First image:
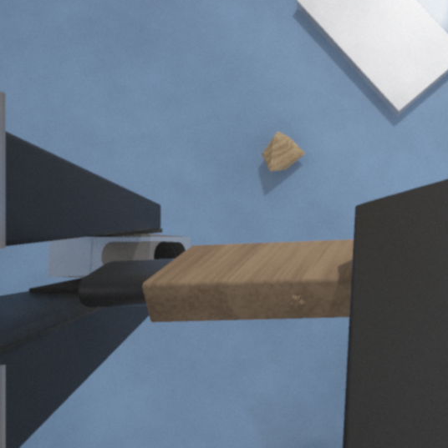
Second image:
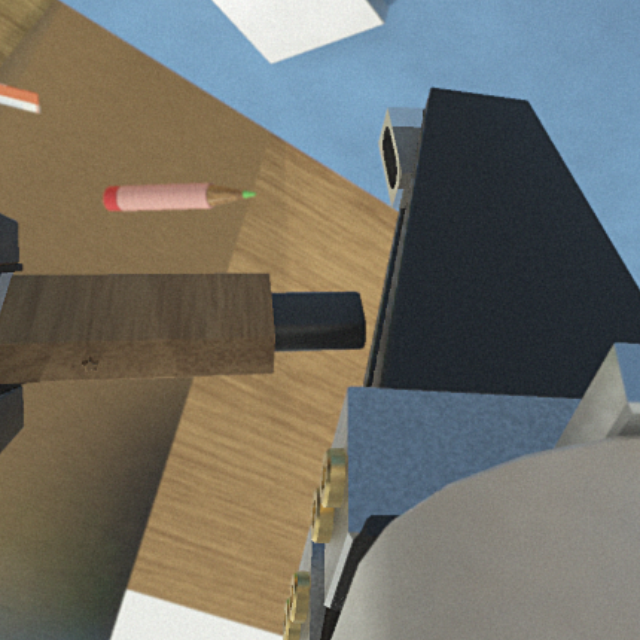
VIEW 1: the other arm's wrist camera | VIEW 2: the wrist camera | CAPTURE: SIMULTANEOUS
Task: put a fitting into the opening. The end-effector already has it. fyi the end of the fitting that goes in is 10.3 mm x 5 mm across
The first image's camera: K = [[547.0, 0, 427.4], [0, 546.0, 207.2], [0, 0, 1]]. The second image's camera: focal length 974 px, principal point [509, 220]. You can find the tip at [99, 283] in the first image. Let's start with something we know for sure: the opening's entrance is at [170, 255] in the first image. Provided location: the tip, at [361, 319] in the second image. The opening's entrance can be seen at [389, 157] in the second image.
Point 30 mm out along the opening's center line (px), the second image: [200, 157]
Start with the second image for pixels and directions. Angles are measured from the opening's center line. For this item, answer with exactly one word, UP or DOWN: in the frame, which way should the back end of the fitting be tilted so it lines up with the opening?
DOWN
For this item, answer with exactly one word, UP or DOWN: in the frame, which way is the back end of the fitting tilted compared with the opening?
UP
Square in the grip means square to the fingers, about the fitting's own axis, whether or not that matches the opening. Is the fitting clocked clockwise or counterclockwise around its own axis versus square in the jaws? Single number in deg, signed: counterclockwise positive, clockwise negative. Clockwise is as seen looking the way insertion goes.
-31.1
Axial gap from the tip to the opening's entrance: 10.4 mm
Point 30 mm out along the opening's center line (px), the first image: [300, 255]
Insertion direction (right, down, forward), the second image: [0.93, -0.02, 0.36]
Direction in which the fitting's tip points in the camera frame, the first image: [-1.00, 0.04, 0.08]
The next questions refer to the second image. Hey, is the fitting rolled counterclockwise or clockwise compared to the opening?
Counterclockwise
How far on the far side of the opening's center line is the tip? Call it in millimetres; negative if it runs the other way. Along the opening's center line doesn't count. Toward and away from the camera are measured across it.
-23.4
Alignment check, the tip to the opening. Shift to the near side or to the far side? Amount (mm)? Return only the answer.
Far side, 23.4 mm
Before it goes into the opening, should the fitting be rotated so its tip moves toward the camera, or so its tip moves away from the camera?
It should be rotated so its tip moves away from the camera.
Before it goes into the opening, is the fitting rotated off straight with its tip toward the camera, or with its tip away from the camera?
It's rotated with its tip toward the camera.
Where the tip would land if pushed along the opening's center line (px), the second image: [433, 315]
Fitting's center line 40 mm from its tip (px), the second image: [47, 326]
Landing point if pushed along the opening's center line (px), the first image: [40, 283]
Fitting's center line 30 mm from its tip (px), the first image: [285, 277]
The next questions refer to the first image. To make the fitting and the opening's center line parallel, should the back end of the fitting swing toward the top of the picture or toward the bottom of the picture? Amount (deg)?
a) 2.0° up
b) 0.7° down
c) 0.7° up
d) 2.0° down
d
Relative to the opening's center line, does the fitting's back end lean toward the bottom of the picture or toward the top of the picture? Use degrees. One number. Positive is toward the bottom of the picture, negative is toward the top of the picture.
-2.0
